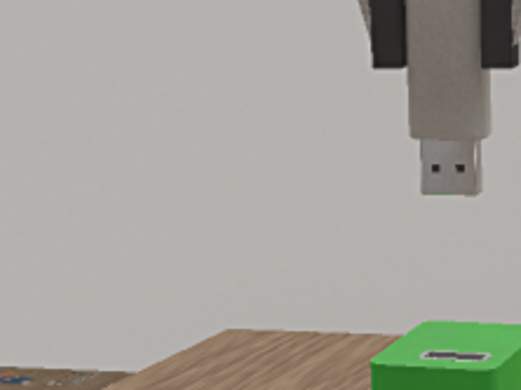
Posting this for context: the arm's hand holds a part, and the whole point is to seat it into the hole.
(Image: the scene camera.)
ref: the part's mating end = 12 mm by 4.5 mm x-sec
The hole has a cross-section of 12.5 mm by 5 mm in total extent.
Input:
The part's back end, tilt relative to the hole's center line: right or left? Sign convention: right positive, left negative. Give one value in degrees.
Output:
0

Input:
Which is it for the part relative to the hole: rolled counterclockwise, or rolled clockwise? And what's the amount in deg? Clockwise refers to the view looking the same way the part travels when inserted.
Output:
0°
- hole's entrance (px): (455,356)
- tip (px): (451,193)
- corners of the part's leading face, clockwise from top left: (421,194), (427,191), (482,192), (476,196)
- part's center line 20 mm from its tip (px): (449,99)
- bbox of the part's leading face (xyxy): [421, 191, 482, 196]
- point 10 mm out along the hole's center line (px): (453,310)
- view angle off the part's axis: 80°
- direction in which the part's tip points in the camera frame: [0.05, 0.98, 0.17]
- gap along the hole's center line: 35.1 mm
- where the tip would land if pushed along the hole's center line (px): (456,356)
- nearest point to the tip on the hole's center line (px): (450,193)
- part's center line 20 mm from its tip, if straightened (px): (449,99)
